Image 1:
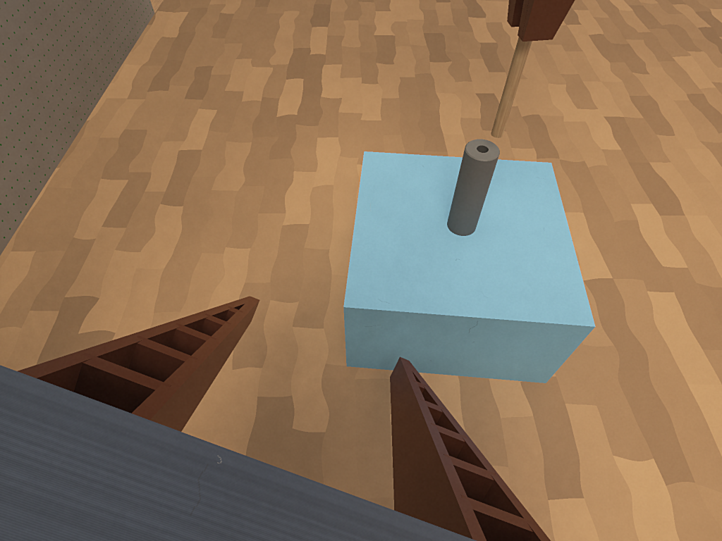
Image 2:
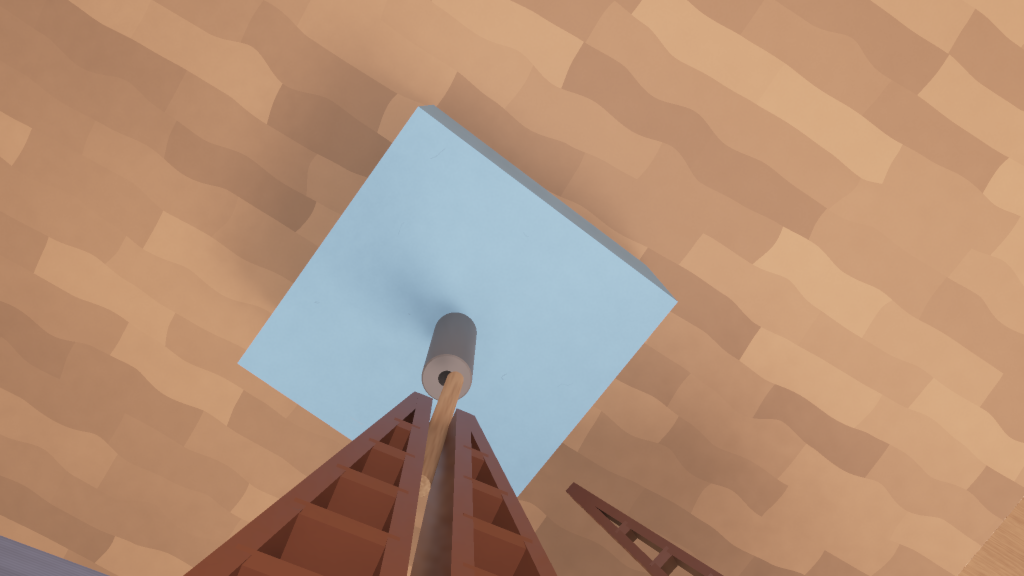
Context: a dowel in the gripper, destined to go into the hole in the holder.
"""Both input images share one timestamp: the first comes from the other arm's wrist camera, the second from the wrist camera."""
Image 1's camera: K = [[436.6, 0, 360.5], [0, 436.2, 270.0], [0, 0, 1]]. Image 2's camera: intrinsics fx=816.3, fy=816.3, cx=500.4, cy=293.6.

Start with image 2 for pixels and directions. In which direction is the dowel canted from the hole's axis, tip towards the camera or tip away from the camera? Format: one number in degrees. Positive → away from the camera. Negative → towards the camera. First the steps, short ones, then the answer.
If it were straight, the dowel would be seen about 20° from end-on
It's seen about 17° from end-on
Its back end leans 20 - 17 = 3° towards the camera, so its tip points away from the camera
Final answer: +3

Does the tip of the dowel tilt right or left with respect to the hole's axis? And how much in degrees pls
Right, 3°
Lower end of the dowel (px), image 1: [496, 134]
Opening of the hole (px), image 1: [482, 149]
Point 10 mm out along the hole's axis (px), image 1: [488, 126]
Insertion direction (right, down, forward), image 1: [-0.01, 0.60, 0.80]
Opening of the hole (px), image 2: [446, 378]
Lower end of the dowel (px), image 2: [455, 379]
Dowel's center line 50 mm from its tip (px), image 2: [429, 454]
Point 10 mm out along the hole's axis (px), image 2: [444, 392]
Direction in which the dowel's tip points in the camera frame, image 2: [0.04, -0.18, 0.98]
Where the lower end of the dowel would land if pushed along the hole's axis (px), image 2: [456, 370]
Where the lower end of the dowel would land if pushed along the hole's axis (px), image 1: [491, 150]
